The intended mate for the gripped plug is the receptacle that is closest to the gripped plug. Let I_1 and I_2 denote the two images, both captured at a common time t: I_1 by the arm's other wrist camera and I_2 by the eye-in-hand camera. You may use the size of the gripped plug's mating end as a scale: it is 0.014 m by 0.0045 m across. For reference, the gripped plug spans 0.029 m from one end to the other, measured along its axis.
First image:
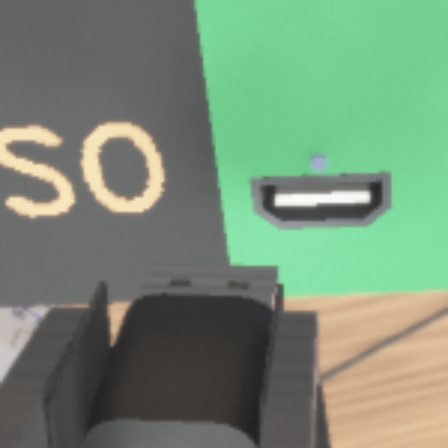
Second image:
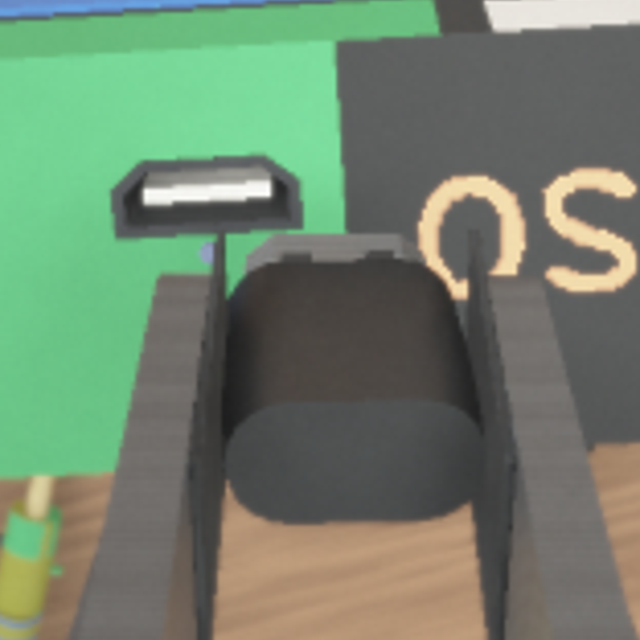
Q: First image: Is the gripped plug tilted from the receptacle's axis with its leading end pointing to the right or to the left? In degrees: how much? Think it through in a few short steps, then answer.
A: Leading end at [216, 280]
20 mm back along its center line: [187, 393]
If it were straight, that would be at [195, 393]
The difference has a component of 8.1 px to the left
At about 10.55 px/mm, that's 8.1 / 10.55 = 0.8 mm
Its rear end leans asin(0.8 / 20) = 2° that way, so its leading end points to the right
Answer: Right, 2°
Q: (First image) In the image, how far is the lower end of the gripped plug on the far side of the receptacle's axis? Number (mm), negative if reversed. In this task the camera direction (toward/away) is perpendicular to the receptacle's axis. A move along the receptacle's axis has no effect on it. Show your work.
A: The first image: leading end at [216, 280], receptacle at [322, 201]
The second image: leading end at [335, 259], receptacle at [206, 196]
Let g be the gap along the axis, d the offset away from the first image's camera, and s the offset to the right in the first image
s ≈ -11.0 mm
In the first image it looks 9.2 mm out along the axis: 0.49 g + 0.87 d + 0.07 s = 9.2
In the second image it looks 3.0 mm out along the axis: 0.39 g - 0.92 d + 0.06 s = 3.0
Solving: g = 15.6 mm, d = 2.7 mm
Answer: +2.7
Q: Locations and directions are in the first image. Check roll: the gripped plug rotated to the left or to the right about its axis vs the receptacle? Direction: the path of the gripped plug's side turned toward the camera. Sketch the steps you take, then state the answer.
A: Across its leading end, its midline runs from [152, 277] to [279, 282]
Matched to the receptacle, that would run from [152, 281] to [279, 279]
So it's rolled about 4° to the right
Answer: Right
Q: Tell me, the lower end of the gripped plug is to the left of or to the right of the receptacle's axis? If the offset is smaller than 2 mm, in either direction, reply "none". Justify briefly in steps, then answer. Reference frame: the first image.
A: Leading end at [216, 280], receptacle at [322, 201]
Gap along the axis ≈ 15.7 mm
Pushed straight in, it lands at [228, 209]
Its miss has a component of 91.7 px to the left
Scale that way ≈ 8.34 px/mm
Offset = 91.7 / 8.34 = 11.0 mm
Answer: Left
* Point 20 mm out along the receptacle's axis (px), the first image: [317, 293]
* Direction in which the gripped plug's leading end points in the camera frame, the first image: [0.02, -0.60, 0.80]
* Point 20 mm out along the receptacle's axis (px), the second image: [186, 297]
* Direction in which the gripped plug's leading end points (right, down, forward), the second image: [-0.04, -0.29, 0.96]
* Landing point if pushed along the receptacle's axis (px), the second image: [334, 183]
